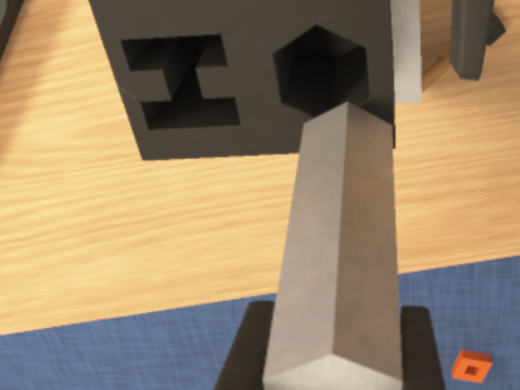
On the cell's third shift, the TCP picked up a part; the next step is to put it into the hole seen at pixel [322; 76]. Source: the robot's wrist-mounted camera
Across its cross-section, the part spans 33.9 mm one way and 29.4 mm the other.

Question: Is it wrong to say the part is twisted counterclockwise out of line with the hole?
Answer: Yes

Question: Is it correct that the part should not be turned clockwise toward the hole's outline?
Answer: Yes

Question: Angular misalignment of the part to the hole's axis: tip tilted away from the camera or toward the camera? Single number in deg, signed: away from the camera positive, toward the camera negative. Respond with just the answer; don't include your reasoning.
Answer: -1

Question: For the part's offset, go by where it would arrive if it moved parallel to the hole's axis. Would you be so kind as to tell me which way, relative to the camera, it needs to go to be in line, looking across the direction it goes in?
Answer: Toward the camera
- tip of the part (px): (348, 146)
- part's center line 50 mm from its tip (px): (342, 239)
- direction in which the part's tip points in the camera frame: [0.00, -0.65, 0.76]
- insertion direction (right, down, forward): [0.01, -0.64, 0.77]
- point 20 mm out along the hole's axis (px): (317, 105)
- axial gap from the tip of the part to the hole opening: 5 mm
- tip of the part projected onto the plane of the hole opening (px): (348, 137)
